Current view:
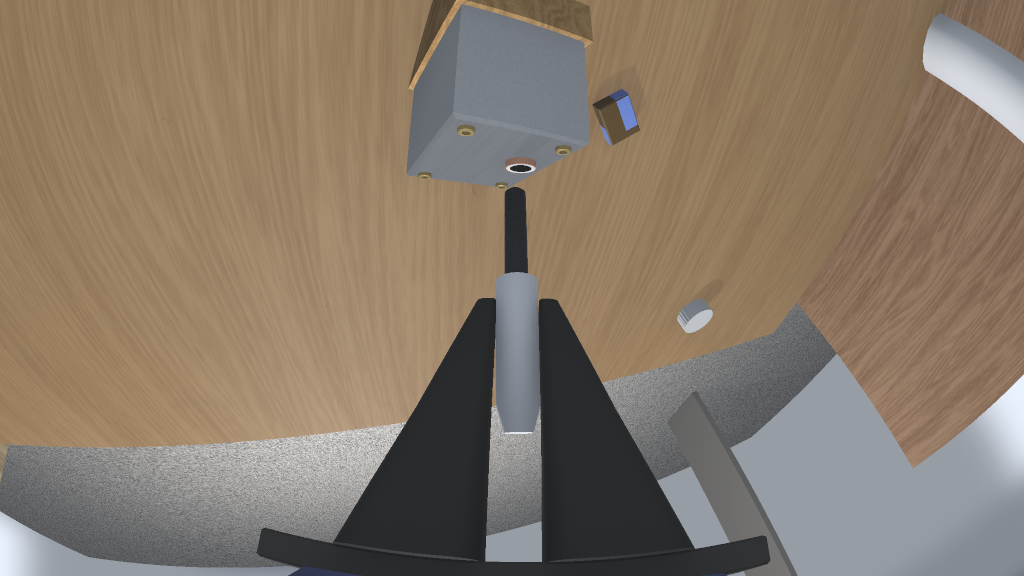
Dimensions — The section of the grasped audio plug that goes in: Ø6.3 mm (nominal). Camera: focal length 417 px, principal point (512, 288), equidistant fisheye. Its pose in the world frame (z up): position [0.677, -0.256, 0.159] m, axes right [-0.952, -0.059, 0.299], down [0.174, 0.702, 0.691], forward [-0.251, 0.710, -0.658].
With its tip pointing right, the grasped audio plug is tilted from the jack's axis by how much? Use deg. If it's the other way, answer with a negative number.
-1.5

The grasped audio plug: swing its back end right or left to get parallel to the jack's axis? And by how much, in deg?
1.5 degrees left

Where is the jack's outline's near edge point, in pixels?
(520, 164)

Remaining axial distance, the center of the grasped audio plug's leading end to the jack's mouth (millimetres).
8 mm

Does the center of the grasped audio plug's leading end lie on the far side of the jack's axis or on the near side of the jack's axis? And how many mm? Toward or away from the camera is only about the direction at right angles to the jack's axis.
3 mm to the near side

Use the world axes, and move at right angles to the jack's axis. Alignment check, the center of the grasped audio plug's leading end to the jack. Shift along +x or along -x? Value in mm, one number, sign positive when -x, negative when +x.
2

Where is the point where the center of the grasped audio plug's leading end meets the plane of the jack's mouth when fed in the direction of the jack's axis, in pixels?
(515, 165)

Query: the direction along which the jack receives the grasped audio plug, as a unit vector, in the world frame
[-0.20, -0.67, -0.72]

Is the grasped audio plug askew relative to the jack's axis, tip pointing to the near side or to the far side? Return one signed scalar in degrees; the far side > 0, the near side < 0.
21.6

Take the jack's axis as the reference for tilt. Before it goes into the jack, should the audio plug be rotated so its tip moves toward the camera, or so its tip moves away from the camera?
It should be rotated so its tip moves toward the camera.

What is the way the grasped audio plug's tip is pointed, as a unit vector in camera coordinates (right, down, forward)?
[-0.01, -0.91, 0.41]

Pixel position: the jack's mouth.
(520, 168)

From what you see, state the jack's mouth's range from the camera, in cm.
13.3 cm

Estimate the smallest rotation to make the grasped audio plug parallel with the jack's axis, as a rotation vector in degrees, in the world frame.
[-21, 0, 6]

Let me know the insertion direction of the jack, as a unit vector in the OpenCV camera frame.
[0.01, -1.00, 0.04]

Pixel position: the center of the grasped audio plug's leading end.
(515, 191)

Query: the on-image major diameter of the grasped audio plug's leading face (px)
15

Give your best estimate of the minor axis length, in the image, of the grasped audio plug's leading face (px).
9
